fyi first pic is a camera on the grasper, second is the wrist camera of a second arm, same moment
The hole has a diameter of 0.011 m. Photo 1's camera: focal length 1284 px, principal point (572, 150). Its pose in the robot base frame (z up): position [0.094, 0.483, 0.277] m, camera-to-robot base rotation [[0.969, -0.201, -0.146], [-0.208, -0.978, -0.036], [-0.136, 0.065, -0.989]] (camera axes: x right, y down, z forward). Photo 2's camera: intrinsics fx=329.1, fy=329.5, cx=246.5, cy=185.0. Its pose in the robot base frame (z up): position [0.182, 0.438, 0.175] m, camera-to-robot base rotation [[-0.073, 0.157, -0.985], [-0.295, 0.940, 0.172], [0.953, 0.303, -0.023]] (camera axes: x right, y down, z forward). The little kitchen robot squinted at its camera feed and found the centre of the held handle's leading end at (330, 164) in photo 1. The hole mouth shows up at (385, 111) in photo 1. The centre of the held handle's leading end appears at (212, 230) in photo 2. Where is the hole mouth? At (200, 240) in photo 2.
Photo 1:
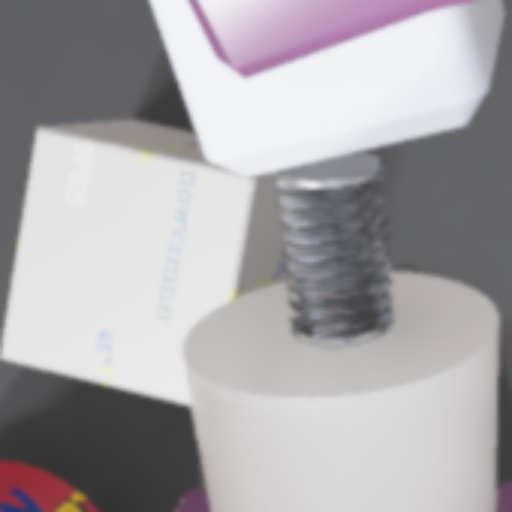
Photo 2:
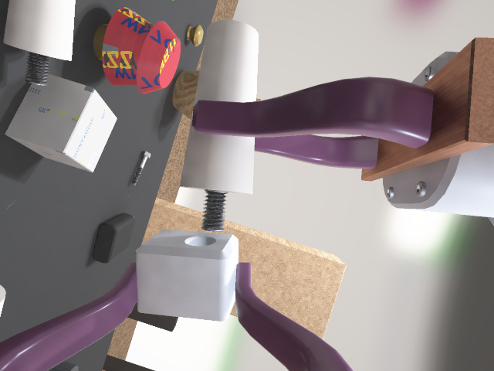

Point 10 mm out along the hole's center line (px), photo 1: (415, 210)
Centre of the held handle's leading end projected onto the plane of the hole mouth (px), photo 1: (320, 136)
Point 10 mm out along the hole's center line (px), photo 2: (200, 215)
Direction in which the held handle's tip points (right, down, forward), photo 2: [-0.10, 0.99, -0.04]
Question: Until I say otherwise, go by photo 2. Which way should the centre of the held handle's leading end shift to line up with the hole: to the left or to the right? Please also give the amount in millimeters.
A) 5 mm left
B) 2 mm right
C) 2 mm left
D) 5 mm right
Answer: A
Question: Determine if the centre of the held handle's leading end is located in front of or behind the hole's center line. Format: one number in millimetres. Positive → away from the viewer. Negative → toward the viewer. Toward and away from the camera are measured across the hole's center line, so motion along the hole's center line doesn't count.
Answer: 5
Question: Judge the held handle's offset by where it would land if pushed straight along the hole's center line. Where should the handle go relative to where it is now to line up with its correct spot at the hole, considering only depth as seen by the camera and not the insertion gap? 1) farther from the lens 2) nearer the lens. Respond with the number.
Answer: 2
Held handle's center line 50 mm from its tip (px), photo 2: (225, 107)
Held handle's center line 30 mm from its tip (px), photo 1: (354, 461)
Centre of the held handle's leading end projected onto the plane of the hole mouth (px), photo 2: (212, 236)
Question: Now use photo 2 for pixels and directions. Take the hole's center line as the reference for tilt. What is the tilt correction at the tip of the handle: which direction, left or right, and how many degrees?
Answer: Right, 6°
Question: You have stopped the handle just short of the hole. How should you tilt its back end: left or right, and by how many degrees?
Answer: Left, 6°
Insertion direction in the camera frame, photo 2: [-0.02, 0.99, 0.16]
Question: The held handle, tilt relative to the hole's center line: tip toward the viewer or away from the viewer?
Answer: Toward
